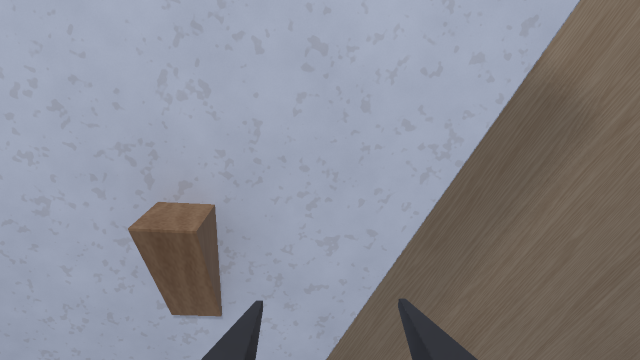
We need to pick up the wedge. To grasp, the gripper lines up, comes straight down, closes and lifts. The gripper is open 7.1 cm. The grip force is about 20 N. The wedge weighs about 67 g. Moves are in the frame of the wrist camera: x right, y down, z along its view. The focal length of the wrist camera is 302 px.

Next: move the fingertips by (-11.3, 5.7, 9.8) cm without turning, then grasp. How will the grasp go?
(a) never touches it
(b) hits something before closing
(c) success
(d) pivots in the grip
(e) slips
a

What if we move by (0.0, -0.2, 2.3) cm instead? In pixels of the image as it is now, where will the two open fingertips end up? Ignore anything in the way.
(270, 283) and (388, 282)

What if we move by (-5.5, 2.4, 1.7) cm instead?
(173, 332) and (296, 330)

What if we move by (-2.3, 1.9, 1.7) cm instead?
(228, 325) and (350, 323)

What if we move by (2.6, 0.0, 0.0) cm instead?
(312, 303) and (447, 302)
